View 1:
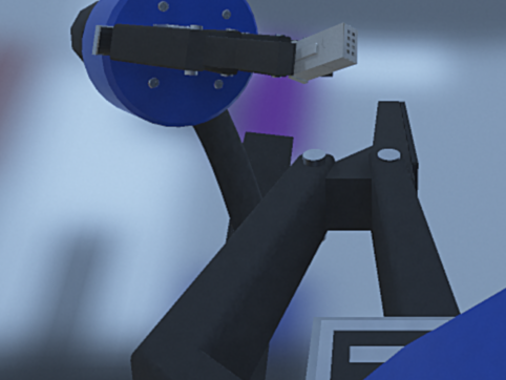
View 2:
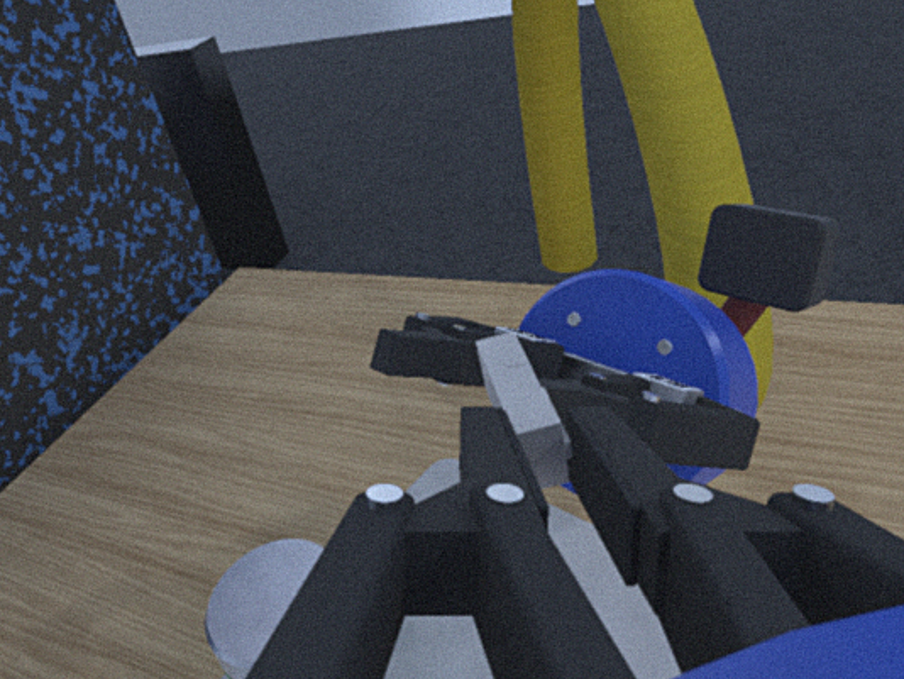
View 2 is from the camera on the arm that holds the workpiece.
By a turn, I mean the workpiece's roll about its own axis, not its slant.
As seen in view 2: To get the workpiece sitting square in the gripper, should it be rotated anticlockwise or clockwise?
clockwise
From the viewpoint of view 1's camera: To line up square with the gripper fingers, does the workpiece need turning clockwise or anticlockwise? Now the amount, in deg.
anticlockwise, 14°
